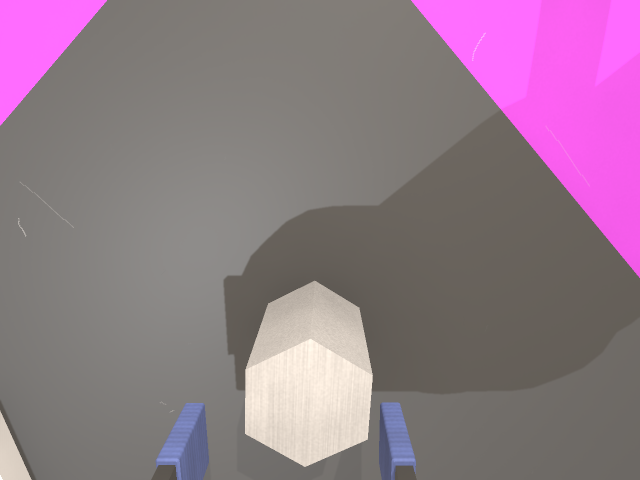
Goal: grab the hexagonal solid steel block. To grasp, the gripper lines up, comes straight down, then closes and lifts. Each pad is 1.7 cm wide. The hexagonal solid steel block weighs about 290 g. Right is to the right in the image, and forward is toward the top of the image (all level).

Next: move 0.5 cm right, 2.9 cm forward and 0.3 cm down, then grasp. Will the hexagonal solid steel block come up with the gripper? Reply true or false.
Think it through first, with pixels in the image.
Open fingertips: [221, 337] and [397, 337]
Their height above the table: 2.7 cm
Way in: clear.
The fingers overlap it by 1.7 cm from their tips.
Width at the pads: 3.1 cm
Once gripped, the pads press on it head-on.
Weight: about 290 g
Center of mass: [310, 361], 1.0 cm horizontally from the middle of where it's gripped
The pads can hold that.
Answer: true
